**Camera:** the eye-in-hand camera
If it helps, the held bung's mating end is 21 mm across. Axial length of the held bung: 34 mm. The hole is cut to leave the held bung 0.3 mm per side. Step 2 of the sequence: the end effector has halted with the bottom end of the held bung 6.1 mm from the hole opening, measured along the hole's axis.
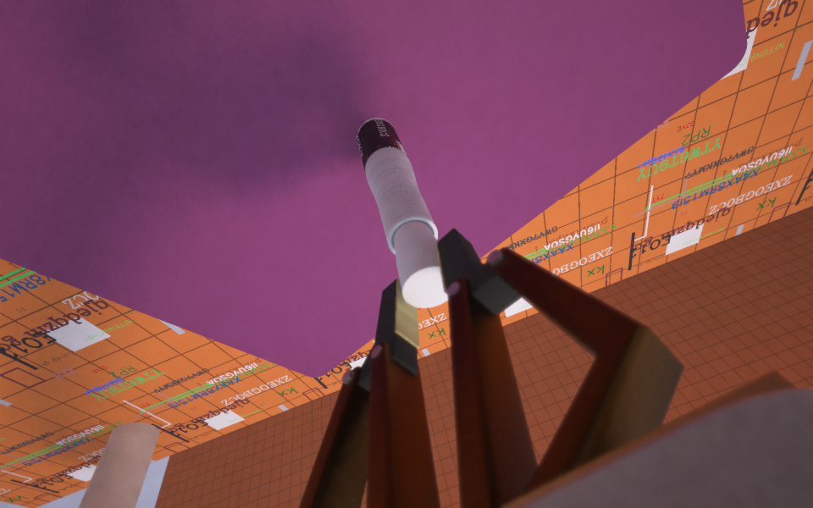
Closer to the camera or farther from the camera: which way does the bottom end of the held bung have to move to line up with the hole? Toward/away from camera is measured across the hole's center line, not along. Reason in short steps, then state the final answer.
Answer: Leading end at [412, 236], hole at [413, 238]
Gap along the axis ≈ 6.1 mm
Pushed straight in, it lands at [409, 229]
Its miss has a component of 9.9 px closer to the camera
Scale that way ≈ 1.65 px/mm
Offset = 9.9 / 1.65 = 6.0 mm
Answer: Farther
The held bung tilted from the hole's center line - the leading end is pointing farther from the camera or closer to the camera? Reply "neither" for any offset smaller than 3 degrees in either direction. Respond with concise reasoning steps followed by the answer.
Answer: If it were straight, the held bung would be seen about 38° from end-on
It's seen about 38° from end-on
Its rear end leans 38 - 38 = 0°
Answer: neither
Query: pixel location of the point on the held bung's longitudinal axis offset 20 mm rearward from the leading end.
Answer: [422, 264]
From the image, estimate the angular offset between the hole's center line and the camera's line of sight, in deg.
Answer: 38
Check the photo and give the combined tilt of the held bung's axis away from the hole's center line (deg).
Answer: 0
